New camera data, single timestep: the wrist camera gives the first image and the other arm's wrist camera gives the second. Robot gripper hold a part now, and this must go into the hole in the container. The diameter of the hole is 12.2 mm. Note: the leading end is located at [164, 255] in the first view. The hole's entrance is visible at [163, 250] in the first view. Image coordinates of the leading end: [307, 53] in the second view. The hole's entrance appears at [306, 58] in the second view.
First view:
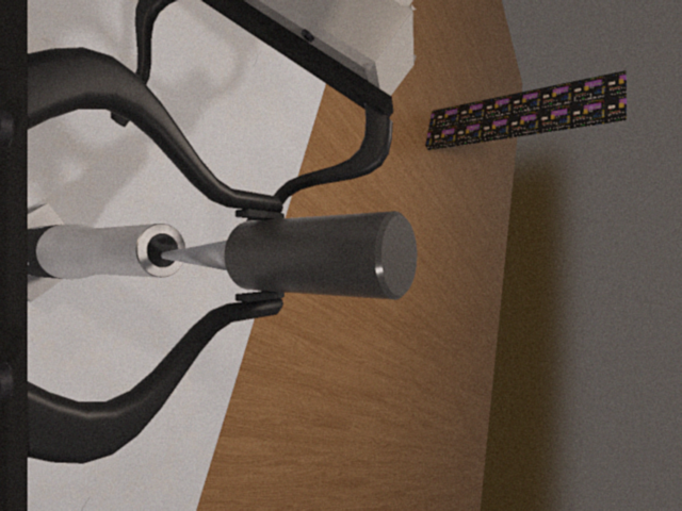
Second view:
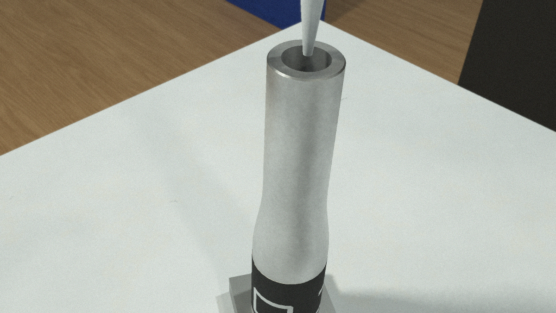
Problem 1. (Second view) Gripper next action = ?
Shift the part 2 mm to the near side. Then slide it straight in.
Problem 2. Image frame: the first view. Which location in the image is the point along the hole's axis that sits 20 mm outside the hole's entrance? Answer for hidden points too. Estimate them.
[199, 250]
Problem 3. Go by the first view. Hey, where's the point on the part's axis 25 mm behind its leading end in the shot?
[210, 255]
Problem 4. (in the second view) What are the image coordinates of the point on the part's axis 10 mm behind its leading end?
[310, 15]
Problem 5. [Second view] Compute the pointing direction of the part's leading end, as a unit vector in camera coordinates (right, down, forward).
[-0.04, 0.76, 0.65]
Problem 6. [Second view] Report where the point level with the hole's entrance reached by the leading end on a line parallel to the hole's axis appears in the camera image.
[307, 54]
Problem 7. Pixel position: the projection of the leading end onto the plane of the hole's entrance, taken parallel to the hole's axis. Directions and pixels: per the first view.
[163, 255]
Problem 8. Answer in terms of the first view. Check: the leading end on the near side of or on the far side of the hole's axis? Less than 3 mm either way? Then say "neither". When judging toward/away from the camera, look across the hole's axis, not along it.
neither
